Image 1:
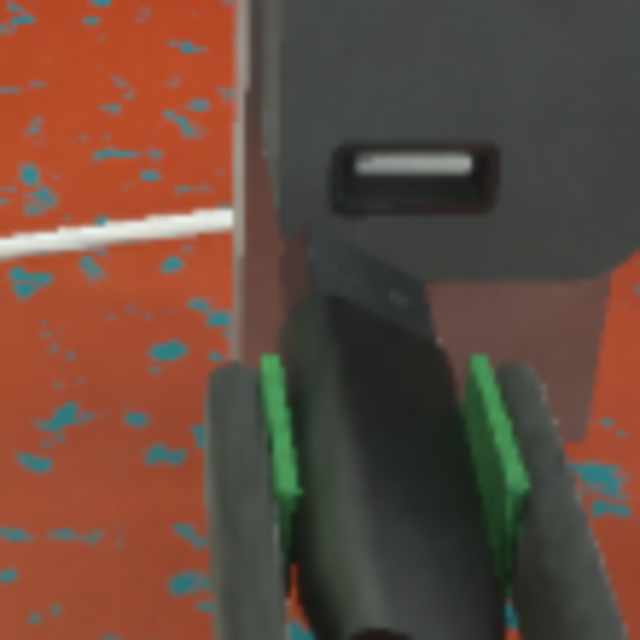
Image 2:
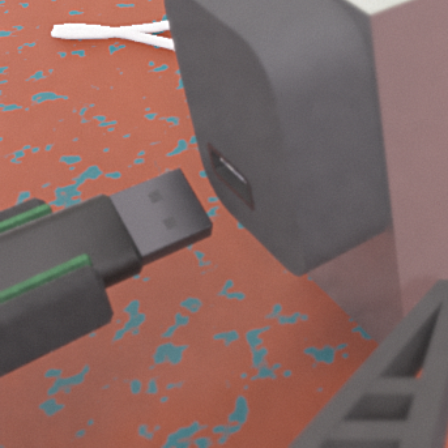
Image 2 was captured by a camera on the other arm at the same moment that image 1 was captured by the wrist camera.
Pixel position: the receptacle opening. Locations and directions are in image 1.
(415, 179)
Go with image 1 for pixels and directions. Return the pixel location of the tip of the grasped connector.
(352, 271)
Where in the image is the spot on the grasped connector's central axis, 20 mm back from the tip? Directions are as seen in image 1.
(374, 411)
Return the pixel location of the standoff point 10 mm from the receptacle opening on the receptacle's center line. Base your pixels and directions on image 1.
(434, 238)
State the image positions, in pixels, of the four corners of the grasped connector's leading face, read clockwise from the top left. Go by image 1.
(305, 219), (425, 281), (396, 321), (276, 260)
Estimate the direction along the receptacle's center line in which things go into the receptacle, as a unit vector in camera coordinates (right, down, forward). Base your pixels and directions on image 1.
[0.00, -0.55, 0.83]
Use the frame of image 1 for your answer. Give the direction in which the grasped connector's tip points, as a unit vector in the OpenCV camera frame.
[0.04, -0.55, 0.83]
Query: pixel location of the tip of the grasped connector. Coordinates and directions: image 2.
(196, 201)
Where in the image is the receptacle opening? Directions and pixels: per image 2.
(230, 176)
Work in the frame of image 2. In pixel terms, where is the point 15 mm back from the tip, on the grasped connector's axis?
(105, 239)
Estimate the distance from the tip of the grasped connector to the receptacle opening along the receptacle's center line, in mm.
4.5
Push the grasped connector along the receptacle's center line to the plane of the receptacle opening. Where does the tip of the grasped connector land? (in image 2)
(221, 190)
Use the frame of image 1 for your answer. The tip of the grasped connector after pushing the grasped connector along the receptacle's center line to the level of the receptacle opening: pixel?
(345, 244)
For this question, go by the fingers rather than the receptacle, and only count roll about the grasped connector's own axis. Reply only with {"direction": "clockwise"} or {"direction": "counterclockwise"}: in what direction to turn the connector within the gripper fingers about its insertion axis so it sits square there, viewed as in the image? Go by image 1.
{"direction": "counterclockwise"}
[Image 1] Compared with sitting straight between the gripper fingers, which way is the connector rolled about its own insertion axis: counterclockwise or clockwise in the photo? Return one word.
clockwise
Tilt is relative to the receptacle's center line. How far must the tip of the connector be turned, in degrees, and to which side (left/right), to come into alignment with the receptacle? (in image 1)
2 degrees, left
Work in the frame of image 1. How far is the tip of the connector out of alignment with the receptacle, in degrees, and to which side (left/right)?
2 degrees, right
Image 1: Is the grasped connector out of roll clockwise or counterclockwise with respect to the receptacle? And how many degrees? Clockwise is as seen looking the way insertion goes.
30° clockwise
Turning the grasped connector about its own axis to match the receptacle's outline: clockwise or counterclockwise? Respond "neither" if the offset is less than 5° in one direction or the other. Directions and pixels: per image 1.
Counterclockwise
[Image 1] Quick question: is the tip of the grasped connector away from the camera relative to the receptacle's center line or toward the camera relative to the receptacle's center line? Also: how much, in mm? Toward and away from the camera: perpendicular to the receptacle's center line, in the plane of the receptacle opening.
4.3 mm away
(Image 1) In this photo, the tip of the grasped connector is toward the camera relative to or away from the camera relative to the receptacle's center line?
Away
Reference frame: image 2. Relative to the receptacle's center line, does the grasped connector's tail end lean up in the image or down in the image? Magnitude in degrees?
1° up
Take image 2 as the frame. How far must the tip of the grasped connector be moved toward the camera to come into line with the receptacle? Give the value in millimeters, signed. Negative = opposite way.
8.3
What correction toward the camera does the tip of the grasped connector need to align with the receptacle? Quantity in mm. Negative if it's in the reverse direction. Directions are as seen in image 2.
8.3
